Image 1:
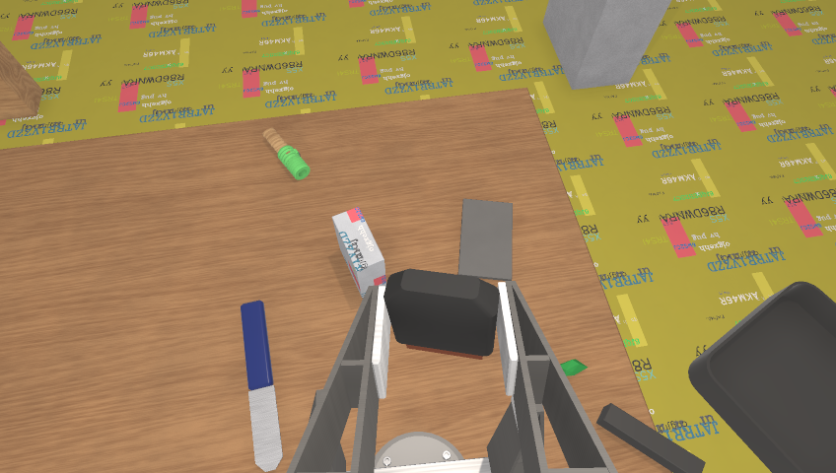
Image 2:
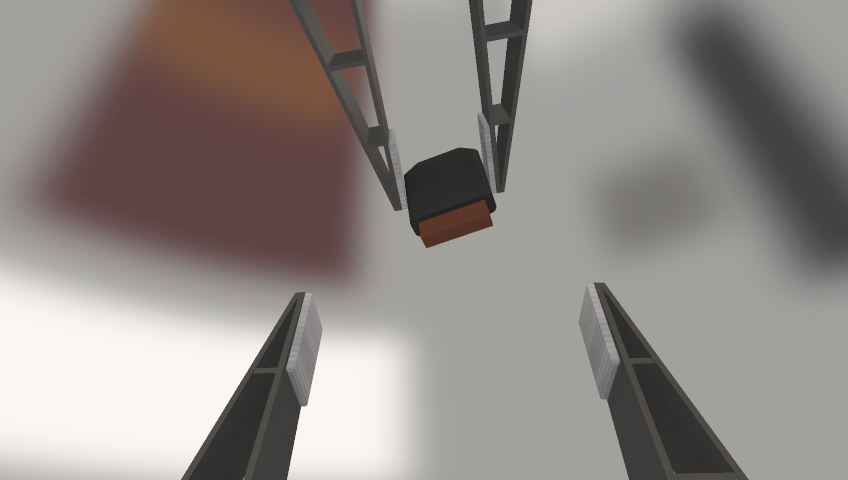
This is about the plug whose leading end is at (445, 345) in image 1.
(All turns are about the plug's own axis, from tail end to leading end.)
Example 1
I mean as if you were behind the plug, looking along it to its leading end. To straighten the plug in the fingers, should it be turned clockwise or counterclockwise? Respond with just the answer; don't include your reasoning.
counterclockwise

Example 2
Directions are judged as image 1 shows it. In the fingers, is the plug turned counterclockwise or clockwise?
clockwise

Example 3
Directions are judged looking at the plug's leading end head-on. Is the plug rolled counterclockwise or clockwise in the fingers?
counterclockwise

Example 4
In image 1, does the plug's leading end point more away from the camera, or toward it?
away

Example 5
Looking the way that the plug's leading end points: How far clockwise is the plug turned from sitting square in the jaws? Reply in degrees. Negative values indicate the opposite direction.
11.4
